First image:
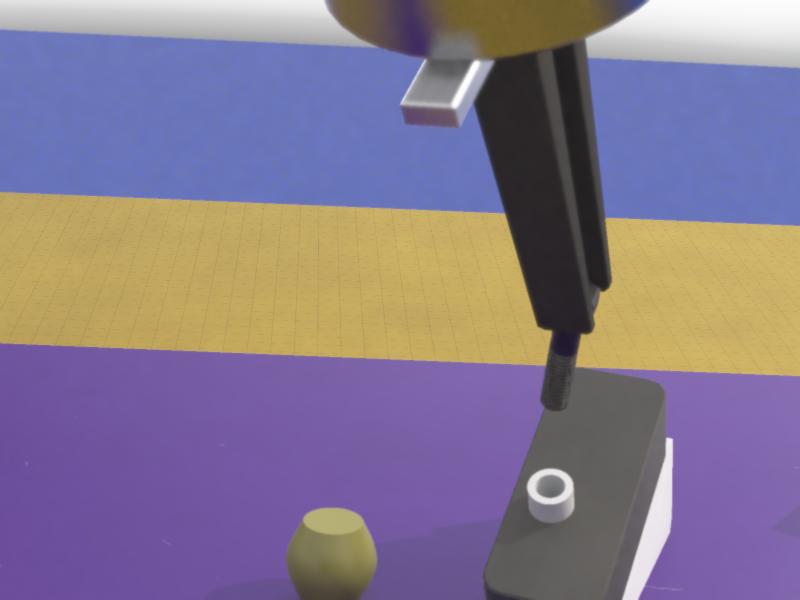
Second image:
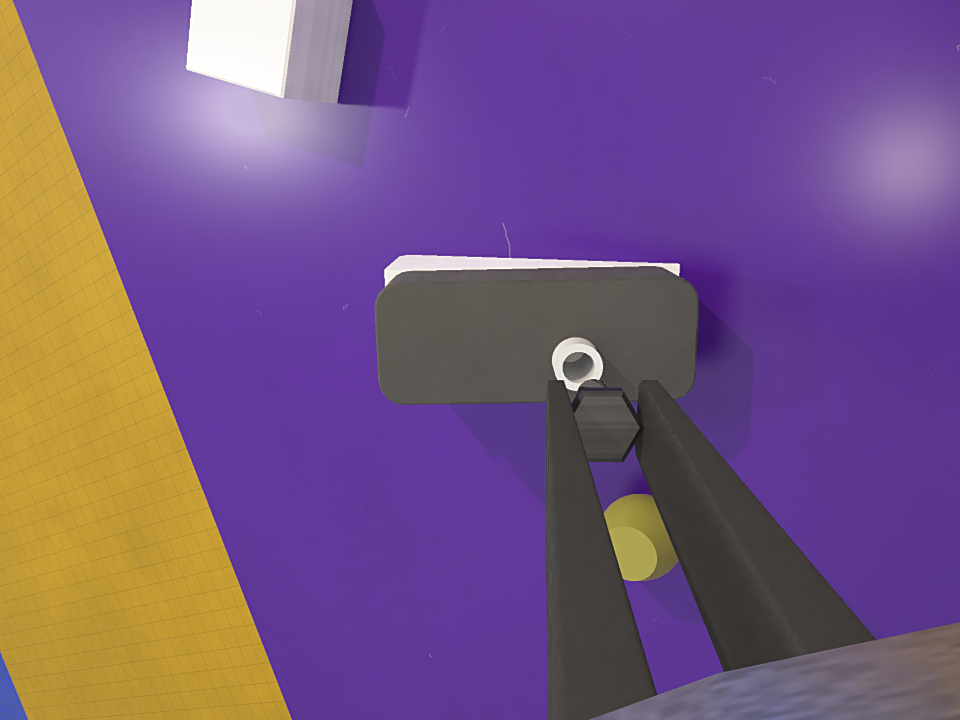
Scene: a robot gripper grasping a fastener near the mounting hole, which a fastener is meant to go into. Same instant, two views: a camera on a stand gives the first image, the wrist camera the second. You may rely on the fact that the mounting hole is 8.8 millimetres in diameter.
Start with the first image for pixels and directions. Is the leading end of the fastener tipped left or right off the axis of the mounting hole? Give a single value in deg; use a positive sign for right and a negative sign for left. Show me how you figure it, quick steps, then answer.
Leading end at [554, 401]
20 mm back along its center line: [563, 349]
If it were straight, that would be at [551, 350]
The difference has a component of 12.6 px right
At about 3.78 px/mm, that's 12.6 / 3.78 = 3.3 mm
Its tail end leans asin(3.3 / 20) = 9° that way, so its leading end points left
Answer: -9
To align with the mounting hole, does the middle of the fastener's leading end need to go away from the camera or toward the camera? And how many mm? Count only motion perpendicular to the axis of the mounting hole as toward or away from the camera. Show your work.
The first image: leading end at [554, 401], mounting hole at [550, 486]
The second image: leading end at [593, 395], mounting hole at [578, 367]
Let g be the gap along the axis, d the offset away from the first image's camera, and s the offset to the right in the first image
s ≈ 2.6 mm
In the first image it looks 22.9 mm out along the axis: 0.64 g + 0.77 d = 22.9
In the second image it looks 0.5 mm across the axis (right is positive): -1.0 d + 0.09 s = 0.5
Solving: g = 36.1 mm, d = -0.3 mm
Answer: 0.3 mm away
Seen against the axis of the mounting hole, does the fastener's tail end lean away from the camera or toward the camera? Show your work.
If it were straight, the fastener would be seen about 42° from end-on
It's seen about 45° from end-on
Its tail end leans 45 - 42 = 3° away from the camera, so its leading end points toward the camera
Answer: Away
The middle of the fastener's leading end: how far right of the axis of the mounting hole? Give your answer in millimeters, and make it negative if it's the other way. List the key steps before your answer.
Leading end at [554, 401], mounting hole at [550, 486]
Gap along the axis ≈ 36.4 mm
Pushed straight in, it lands at [559, 486]
Its miss has a component of 8.9 px right
Scale that way ≈ 3.48 px/mm
Offset = 8.9 / 3.48 = 2.6 mm
Answer: 2.6
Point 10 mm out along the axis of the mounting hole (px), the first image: [548, 463]
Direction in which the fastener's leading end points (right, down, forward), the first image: [-0.07, 0.74, 0.67]
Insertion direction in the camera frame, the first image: [0.10, 0.71, 0.69]
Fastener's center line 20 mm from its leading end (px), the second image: [597, 409]
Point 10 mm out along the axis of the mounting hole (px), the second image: [582, 376]
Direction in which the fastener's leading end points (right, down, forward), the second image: [0.11, -0.09, 0.99]
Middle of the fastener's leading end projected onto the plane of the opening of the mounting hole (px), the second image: [576, 358]
